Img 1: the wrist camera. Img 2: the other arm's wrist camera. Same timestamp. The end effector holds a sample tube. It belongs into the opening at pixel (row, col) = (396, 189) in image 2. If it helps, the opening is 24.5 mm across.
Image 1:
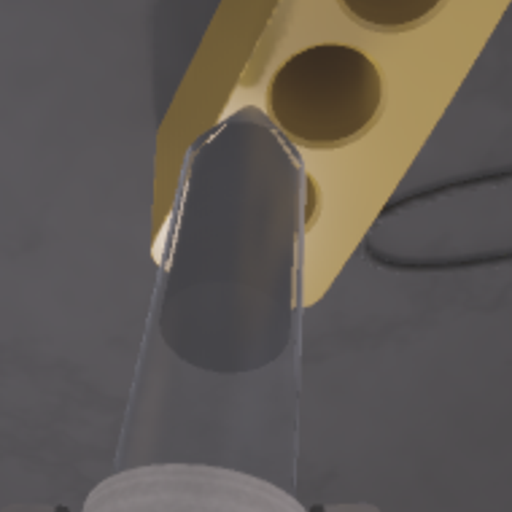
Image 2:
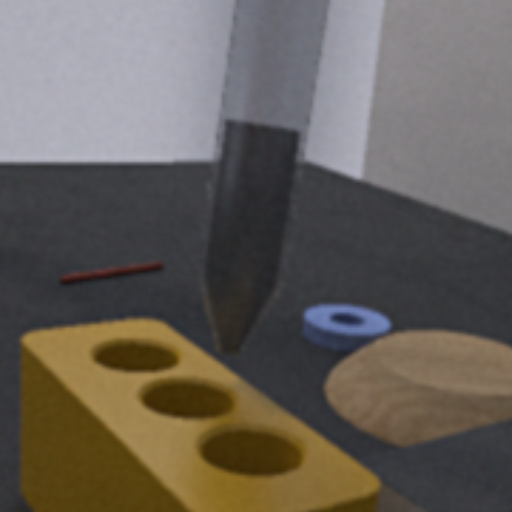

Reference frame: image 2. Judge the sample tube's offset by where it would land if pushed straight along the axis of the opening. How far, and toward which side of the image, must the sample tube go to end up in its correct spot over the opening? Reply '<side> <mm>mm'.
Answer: left 9.8mm
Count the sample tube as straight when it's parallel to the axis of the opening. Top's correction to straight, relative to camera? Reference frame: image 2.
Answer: 6° toward the camera.
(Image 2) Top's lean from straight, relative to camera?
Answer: 6° away from the camera.
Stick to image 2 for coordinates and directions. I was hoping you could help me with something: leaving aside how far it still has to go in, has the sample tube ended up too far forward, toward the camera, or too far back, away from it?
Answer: back
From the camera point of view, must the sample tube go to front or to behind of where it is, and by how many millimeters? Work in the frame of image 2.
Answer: To front, 14.1 mm
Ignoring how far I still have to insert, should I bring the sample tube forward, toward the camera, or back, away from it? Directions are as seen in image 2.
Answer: I should bring it forward.
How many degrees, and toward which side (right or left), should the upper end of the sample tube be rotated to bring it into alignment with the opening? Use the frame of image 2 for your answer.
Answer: 4° to the left
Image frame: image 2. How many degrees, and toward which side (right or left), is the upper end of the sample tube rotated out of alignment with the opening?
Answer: 4° to the right
